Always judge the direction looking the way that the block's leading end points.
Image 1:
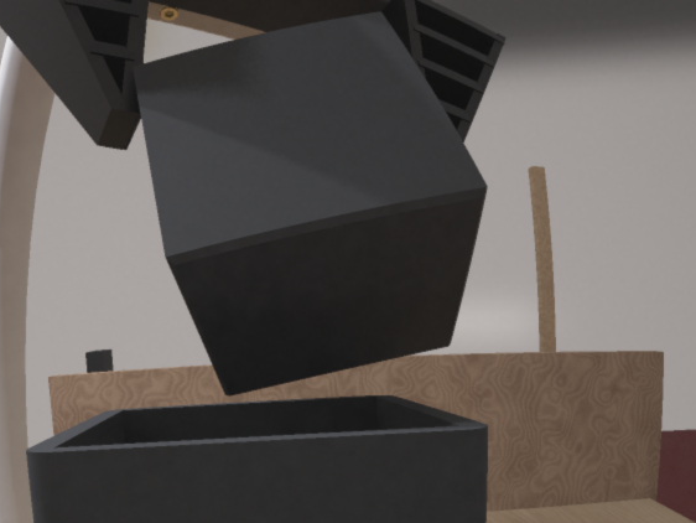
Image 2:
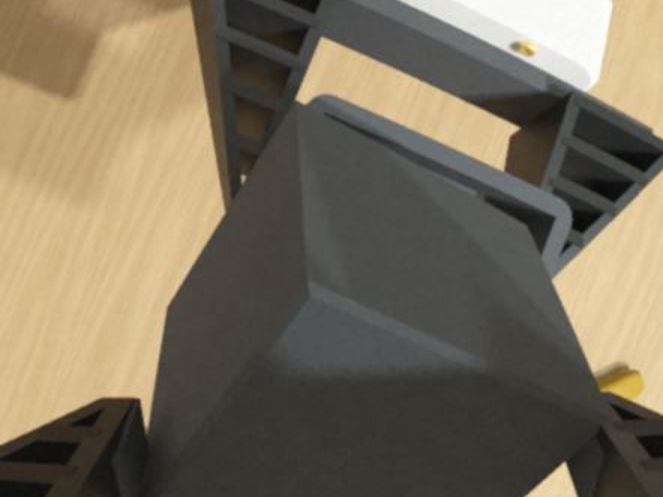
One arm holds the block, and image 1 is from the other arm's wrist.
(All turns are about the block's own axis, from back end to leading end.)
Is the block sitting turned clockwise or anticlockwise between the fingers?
clockwise

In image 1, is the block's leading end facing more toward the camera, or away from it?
toward
